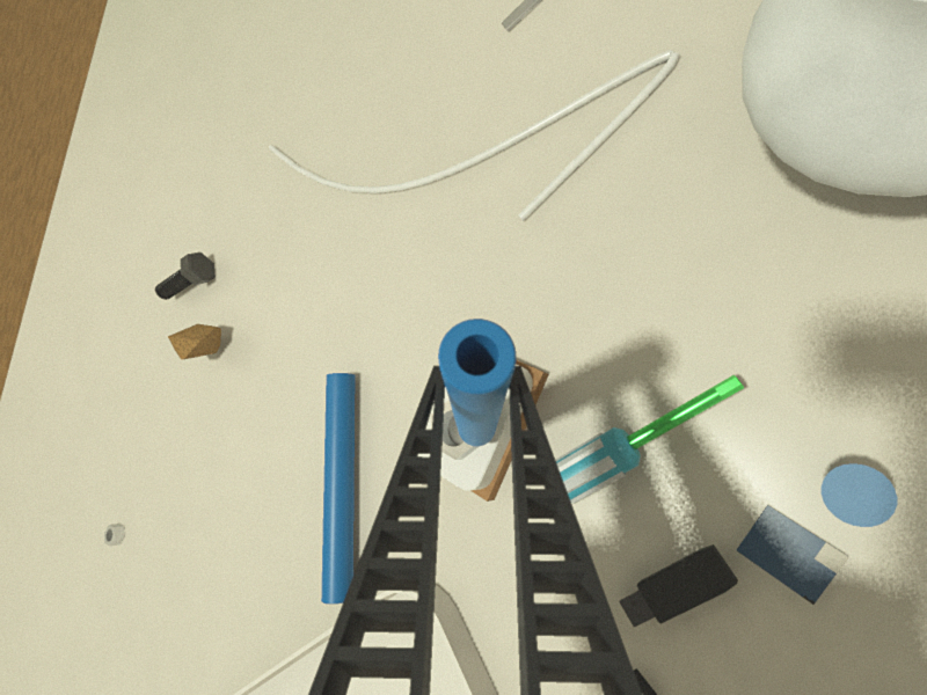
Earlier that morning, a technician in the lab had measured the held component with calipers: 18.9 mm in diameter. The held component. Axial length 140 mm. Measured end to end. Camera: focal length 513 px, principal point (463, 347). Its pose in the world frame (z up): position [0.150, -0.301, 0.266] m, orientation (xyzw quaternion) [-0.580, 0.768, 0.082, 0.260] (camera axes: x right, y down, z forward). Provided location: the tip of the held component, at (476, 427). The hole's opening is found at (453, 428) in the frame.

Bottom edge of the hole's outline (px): (452, 446)
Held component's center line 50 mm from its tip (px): (476, 412)
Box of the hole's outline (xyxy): [438, 409, 469, 446]
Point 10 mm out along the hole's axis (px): (443, 427)
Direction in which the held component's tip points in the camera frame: [0.02, 0.27, 0.96]
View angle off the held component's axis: 7.1°
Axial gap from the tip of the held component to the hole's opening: 0.0061 m
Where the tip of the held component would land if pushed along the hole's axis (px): (482, 428)
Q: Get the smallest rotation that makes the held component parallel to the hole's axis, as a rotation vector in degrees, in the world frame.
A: [-28, 2, 0]
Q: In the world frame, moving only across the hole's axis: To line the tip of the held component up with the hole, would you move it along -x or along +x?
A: +x
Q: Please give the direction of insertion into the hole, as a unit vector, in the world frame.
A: [0.00, 0.00, -1.00]
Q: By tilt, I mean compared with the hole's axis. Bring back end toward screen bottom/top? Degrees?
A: Toward screen bottom, 6.9°
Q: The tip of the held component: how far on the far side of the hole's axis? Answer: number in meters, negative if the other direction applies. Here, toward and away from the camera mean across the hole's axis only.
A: -0.0171
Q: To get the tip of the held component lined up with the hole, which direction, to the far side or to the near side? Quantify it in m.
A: Far side, 0.0171 m
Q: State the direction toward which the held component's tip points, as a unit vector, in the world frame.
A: [0.03, 0.48, -0.88]
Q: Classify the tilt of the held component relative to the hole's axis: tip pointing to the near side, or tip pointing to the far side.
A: Far side
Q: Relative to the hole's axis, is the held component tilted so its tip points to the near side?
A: No
